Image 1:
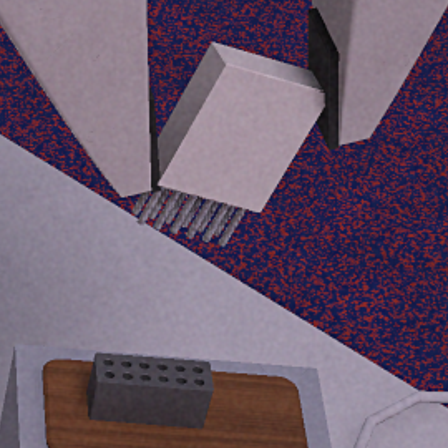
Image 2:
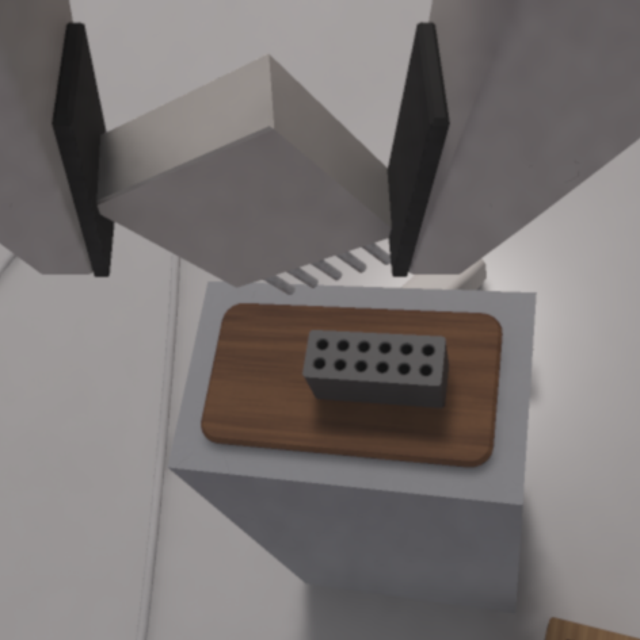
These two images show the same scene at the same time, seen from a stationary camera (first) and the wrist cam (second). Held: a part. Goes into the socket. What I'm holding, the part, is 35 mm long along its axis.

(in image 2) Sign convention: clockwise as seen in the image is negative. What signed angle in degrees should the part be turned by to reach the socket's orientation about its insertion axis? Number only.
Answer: -11
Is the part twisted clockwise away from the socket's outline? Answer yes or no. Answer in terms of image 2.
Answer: No
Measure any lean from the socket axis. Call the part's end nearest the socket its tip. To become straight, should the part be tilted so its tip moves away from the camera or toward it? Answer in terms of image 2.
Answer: It should be tilted so its tip moves toward the camera.
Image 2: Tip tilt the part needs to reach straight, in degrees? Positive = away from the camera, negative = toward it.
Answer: -2°
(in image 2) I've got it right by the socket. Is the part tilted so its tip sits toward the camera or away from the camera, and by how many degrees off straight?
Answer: Tip away from the camera, 2°
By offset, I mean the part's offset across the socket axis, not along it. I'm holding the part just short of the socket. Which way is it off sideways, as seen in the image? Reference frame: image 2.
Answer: Right.
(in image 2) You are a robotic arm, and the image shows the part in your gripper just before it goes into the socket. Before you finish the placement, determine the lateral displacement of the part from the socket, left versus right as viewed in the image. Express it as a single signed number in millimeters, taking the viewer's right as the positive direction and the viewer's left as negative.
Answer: +1.0 mm
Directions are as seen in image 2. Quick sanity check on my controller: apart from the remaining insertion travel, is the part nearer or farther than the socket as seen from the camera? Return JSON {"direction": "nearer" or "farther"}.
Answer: {"direction": "nearer"}
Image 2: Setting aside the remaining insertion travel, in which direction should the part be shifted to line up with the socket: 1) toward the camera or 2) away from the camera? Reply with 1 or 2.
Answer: 2
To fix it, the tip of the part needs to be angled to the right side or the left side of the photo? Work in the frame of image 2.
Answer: It needs to be angled to the left side.
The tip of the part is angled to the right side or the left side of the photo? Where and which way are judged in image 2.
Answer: It is angled to the right side.
